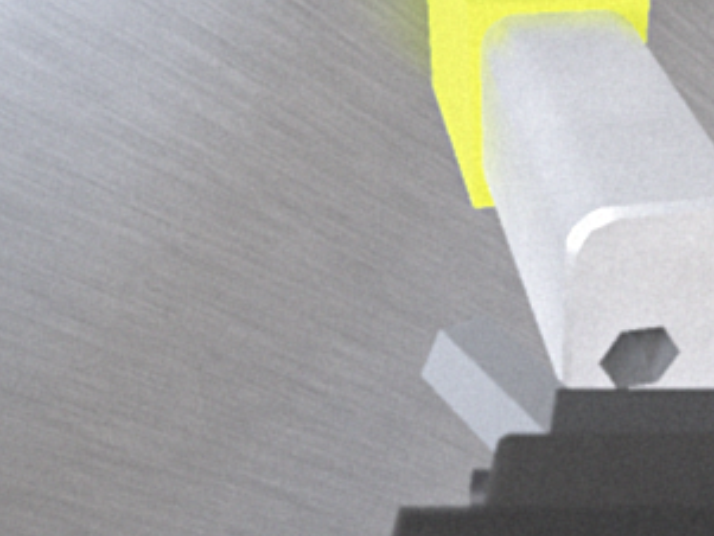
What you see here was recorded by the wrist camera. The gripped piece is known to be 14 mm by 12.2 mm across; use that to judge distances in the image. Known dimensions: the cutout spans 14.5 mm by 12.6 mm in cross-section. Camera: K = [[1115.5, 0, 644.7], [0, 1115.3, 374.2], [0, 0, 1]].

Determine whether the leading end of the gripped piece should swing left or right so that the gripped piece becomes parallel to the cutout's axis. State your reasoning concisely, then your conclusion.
Leading end at (464, 356)
10 mm back along its center line: (498, 389)
If it were straight, that would be at (477, 403)
The difference has a component of 24.4 px right
At about 7.54 px/mm, that's 24.4 / 7.54 = 3.2 mm
Its back end leans asin(3.2 / 10) = 19° that way, so its leading end points left
=> right

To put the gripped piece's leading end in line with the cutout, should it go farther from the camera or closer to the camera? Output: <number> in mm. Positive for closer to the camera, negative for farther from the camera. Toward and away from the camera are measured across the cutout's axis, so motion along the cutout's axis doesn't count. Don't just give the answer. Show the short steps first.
Leading end at (464, 356), cutout at (639, 357)
Gap along the axis ≈ 15.8 mm
Pushed straight in, it lands at (446, 290)
Its miss has a component of 128.9 px closer to the camera
Scale that way ≈ 4.82 px/mm
Offset = 128.9 / 4.82 = 26.7 mm
=> -26.7

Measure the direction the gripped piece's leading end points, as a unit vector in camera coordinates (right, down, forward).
[-0.56, -0.45, 0.69]

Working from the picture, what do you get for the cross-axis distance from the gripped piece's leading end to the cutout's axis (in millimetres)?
36.6 mm

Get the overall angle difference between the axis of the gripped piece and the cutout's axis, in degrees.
19 deg
